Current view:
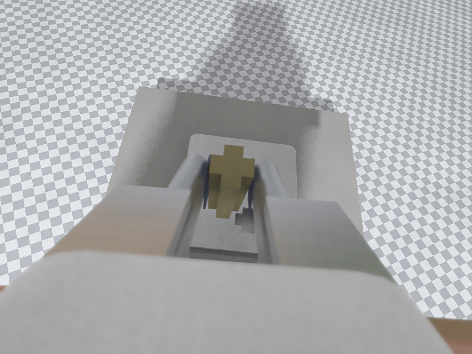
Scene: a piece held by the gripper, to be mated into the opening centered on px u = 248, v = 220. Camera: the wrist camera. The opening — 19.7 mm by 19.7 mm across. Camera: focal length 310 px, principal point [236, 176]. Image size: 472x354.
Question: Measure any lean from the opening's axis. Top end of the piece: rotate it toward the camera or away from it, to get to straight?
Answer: Away

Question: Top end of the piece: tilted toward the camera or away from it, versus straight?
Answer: Toward

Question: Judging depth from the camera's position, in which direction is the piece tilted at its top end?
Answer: Toward the camera's position

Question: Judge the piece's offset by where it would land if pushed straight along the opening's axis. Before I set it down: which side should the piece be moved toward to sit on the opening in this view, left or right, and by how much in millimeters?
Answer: Right, 19 millimeters

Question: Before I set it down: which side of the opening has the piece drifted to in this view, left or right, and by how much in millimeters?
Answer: Left, 19 millimeters

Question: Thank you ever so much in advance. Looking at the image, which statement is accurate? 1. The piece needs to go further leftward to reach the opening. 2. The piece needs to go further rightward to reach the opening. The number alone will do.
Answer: 2

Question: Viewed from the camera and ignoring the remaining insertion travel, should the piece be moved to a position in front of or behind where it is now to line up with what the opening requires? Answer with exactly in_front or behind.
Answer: behind

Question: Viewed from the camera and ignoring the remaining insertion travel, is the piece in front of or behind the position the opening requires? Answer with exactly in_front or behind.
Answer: in_front

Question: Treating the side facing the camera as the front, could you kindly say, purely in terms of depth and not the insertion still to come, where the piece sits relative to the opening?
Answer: In front of it
